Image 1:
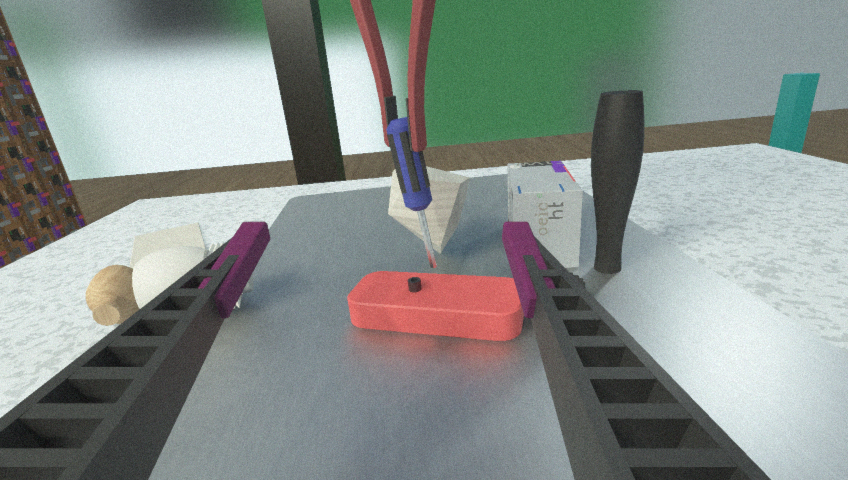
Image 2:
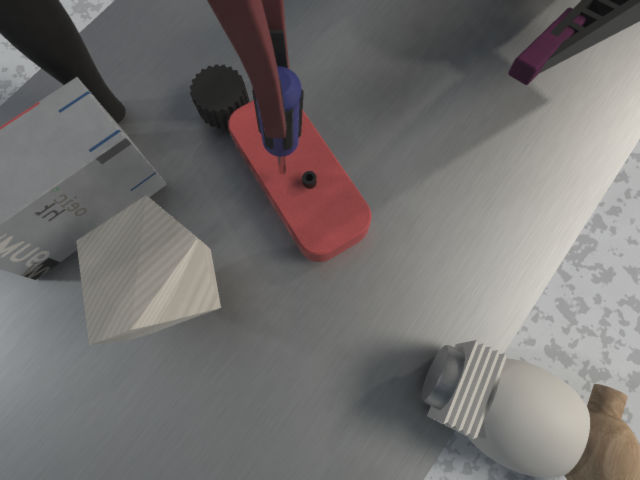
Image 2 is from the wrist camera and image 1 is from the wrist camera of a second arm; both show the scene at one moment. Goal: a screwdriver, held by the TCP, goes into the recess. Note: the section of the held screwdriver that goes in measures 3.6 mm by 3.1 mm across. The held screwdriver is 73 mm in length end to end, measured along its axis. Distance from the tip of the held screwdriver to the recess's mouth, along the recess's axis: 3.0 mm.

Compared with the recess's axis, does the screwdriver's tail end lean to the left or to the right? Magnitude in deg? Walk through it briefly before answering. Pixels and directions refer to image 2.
Bottom at [282, 171]
30 mm back along its center line: [280, 143]
If it were straight, that would be at [274, 136]
The difference has a component of 5.4 px to the right
At about 2.68 px/mm, that's 5.4 / 2.68 = 2.0 mm
Its tail end leans asin(2.0 / 30) = 4° that way, so its bottom points to the left
So: right, 4 deg
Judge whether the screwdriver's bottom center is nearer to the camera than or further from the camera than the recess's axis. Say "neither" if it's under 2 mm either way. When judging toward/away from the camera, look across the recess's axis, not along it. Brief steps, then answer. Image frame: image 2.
Image 2: bottom at [282, 171], recess at [309, 177]
Image 1: bottom at [433, 266], recess at [414, 279]
Let g be the gap along the axis, d the offset away from image 2's camera, and s the offset to the right in image 2
s ≈ -11.3 mm
In image 2 it looks 4.0 mm out along the axis: 0.42 g + 0.91 d + 0.06 s = 4.0
In image 1 it looks 5.4 mm out along the axis: 0.89 g - 0.3 d - 0.33 s = 5.4
Solving: g = 3.1 mm, d = 3.7 mm
So: further
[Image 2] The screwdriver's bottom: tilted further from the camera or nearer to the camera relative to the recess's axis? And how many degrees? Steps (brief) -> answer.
Bottom at [282, 171]
30 mm back along its center line: [280, 143]
If it were straight, that would be at [274, 136]
The difference has a component of 8.2 px nearer to the camera
At about 2.39 px/mm, that's 8.2 / 2.39 = 3.4 mm
Its tail end leans asin(3.4 / 30) = 7° that way, so its bottom points further from the camera
So: further, 7 deg
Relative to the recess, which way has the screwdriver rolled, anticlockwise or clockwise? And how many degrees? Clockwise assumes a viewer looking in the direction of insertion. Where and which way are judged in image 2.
Unclear from this view: probably between 37 deg clockwise and 4 deg clockwise. I'd look again from closer, or from another side.
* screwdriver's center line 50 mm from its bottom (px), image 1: [411, 169]
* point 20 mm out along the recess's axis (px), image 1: [410, 242]
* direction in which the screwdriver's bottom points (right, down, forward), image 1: [0.22, 0.91, 0.35]
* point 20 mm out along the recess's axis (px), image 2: [307, 156]
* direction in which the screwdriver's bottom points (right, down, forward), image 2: [-0.07, 0.17, 0.98]
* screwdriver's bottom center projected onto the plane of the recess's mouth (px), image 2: [282, 173]
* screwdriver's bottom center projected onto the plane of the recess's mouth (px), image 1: [434, 272]
